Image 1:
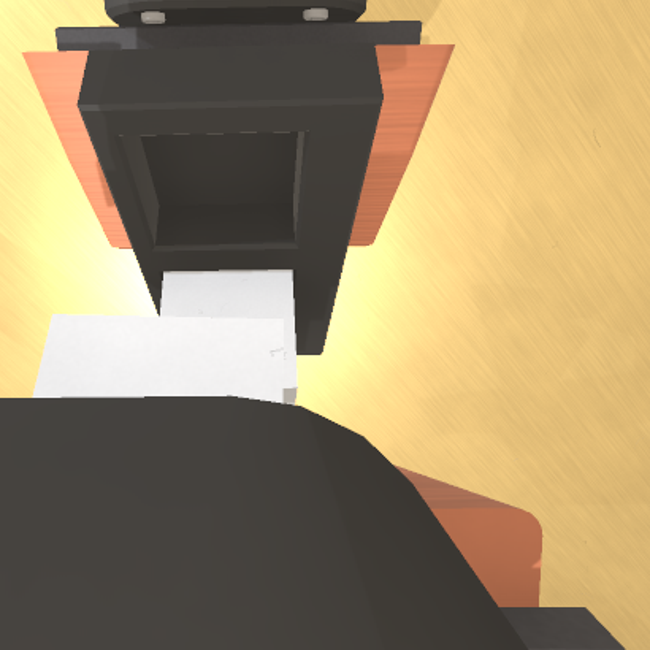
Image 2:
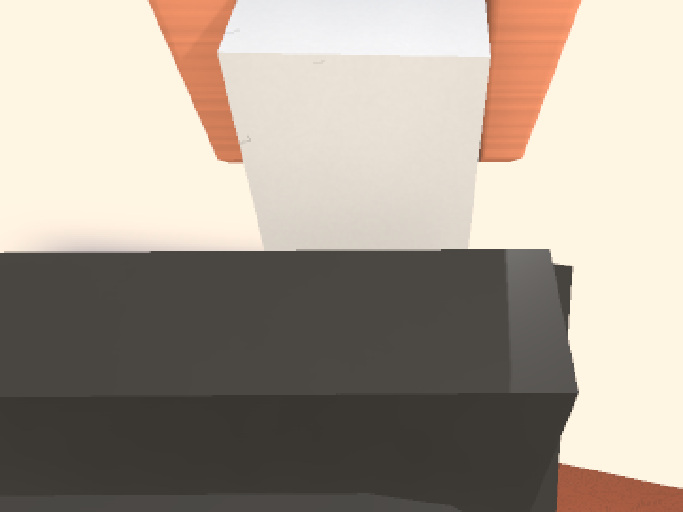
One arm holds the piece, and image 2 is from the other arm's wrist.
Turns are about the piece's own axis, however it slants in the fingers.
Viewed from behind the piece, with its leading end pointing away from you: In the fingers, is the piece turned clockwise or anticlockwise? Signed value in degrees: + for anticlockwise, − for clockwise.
0
